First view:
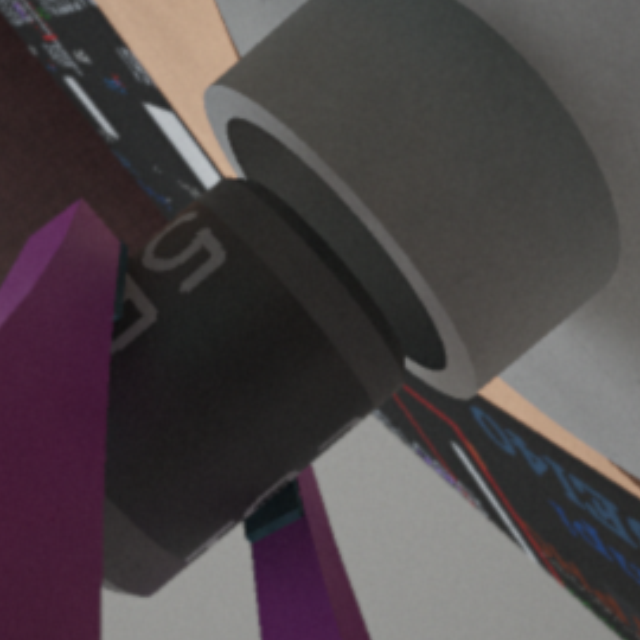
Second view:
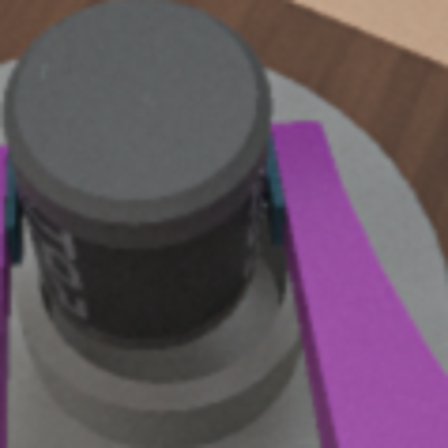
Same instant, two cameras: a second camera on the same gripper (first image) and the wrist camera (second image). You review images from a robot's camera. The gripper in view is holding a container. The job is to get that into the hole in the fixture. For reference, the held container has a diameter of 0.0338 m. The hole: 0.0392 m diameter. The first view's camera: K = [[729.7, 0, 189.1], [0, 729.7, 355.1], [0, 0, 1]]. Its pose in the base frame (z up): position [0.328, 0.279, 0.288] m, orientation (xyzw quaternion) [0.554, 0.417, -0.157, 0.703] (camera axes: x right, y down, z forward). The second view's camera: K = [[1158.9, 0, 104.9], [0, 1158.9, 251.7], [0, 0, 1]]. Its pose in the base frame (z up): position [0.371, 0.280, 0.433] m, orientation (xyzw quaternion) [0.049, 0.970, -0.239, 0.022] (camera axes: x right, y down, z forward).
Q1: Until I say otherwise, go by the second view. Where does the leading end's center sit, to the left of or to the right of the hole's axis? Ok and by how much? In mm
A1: Left, 2 mm
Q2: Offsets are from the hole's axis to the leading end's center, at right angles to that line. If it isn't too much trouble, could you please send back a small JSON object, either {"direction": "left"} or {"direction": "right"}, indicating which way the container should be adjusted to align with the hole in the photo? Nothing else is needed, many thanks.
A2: {"direction": "right"}
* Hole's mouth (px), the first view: (330, 248)
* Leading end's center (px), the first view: (321, 273)
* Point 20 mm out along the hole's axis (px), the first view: (205, 355)
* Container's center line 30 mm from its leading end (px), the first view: (138, 428)
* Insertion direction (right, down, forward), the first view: [0.76, -0.65, -0.04]
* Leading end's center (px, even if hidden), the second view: (147, 255)
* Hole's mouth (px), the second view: (162, 266)
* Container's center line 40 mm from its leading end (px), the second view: (136, 109)
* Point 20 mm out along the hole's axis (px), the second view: (159, 203)
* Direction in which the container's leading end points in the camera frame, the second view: [0.07, 0.46, 0.88]
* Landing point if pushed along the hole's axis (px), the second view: (147, 262)
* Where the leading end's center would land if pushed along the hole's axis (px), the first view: (336, 260)
